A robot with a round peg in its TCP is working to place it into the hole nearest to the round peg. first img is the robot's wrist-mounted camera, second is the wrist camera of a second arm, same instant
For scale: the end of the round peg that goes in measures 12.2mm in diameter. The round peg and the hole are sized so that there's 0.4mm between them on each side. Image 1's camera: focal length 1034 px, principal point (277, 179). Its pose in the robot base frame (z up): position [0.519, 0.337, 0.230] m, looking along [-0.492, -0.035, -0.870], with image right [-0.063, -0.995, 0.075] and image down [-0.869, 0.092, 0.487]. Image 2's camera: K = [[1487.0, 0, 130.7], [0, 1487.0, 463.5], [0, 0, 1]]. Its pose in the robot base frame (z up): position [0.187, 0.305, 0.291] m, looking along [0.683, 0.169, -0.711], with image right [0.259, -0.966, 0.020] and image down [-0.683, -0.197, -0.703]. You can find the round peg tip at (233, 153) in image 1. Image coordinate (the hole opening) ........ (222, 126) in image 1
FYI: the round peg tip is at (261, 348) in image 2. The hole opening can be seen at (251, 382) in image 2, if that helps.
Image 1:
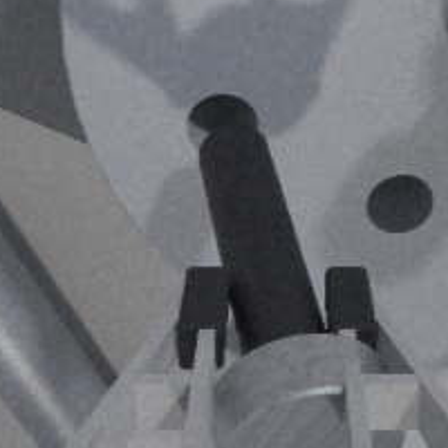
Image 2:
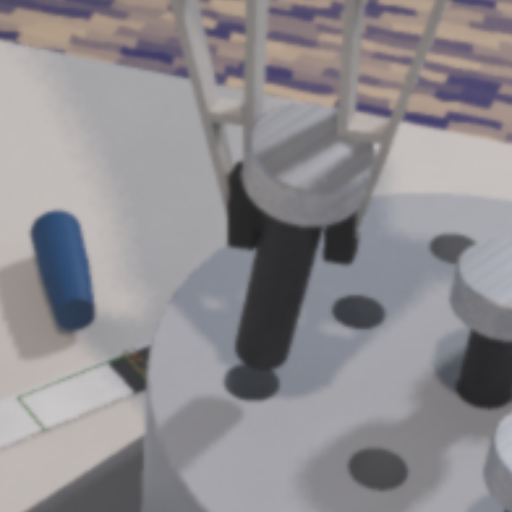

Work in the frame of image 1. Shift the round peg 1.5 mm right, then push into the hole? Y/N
No. That move goes the wrong way. Tilt the round peg's back end 6° left and 10° toward the camera, pivoting on its tip. Shift the round peg 1.5 mm left. Then slide it straight in.

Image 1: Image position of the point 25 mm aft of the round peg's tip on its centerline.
(260, 252)

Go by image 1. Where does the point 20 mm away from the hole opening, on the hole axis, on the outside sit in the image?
(226, 181)

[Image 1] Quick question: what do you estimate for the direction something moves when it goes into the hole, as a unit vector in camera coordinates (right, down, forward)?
[-0.08, -0.49, 0.87]

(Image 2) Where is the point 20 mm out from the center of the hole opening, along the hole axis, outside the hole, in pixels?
(258, 313)

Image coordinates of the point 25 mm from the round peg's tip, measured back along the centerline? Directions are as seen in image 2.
(280, 275)

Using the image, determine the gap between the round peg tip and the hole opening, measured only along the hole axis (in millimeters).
10.4 mm

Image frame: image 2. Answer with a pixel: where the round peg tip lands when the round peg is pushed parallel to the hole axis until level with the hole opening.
(258, 383)

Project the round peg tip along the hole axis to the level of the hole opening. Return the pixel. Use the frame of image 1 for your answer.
(231, 126)
